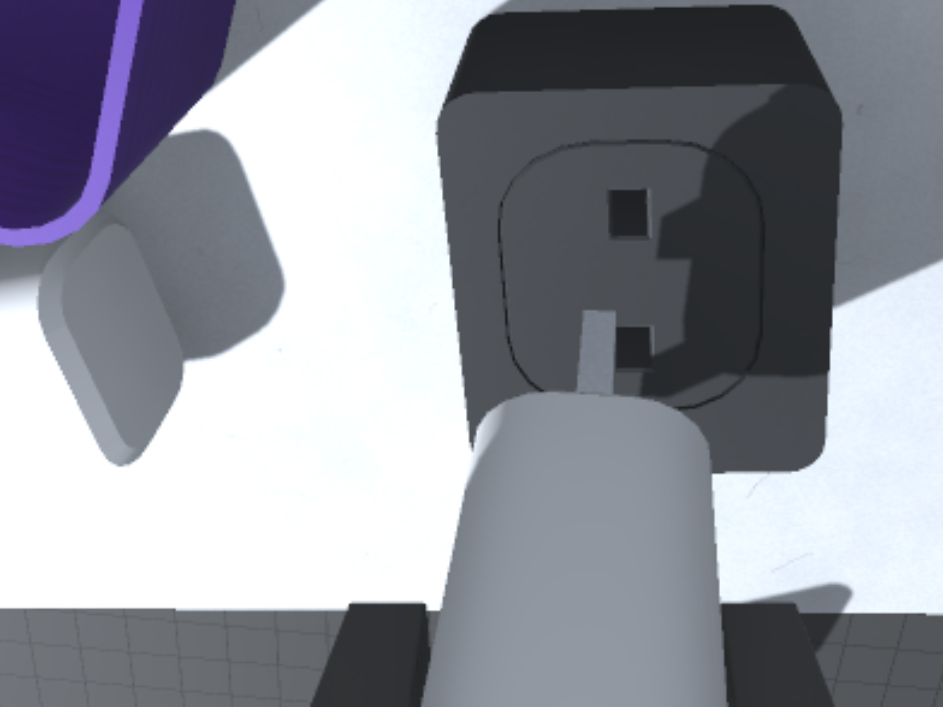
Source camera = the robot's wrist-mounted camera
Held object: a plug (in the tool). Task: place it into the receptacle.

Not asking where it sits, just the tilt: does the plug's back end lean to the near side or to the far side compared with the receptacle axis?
Far side

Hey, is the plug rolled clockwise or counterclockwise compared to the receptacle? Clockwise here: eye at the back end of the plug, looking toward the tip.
Clockwise

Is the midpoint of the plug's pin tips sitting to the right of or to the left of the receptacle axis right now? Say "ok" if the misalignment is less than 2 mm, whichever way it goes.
Left

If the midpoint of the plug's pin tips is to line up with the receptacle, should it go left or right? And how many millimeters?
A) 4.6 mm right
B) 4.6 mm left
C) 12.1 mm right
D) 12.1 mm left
A

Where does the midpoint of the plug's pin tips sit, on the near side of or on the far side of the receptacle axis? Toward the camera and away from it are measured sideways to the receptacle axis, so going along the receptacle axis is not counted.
Far side

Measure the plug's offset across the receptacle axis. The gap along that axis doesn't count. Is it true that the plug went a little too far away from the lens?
Yes

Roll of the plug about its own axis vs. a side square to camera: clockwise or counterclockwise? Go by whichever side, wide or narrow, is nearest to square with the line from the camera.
Counterclockwise

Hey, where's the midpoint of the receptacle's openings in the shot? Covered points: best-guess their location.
(632, 284)

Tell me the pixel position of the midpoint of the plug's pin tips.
(598, 391)

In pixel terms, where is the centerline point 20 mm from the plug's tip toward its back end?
(590, 535)

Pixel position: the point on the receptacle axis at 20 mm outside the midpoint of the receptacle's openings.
(636, 393)

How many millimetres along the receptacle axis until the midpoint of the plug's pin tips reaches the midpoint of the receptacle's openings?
8.8 mm

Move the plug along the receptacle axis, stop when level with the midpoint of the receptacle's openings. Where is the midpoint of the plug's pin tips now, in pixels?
(599, 344)

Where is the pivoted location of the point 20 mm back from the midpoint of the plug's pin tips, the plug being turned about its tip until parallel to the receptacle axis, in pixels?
(597, 525)
